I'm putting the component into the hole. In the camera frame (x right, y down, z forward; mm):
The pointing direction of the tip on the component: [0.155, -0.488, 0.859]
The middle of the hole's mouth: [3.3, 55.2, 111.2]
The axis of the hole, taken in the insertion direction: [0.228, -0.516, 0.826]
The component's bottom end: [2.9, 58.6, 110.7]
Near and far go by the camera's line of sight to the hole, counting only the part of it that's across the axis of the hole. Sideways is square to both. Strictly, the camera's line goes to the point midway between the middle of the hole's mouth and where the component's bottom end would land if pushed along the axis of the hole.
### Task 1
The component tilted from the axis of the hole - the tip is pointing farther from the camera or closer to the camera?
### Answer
Farther
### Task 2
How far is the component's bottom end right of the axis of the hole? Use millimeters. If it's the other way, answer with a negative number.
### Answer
+0.4
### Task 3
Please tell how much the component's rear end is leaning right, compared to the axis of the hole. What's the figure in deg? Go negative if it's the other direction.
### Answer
+4
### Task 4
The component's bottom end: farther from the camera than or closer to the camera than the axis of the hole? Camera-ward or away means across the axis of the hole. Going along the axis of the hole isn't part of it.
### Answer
Farther
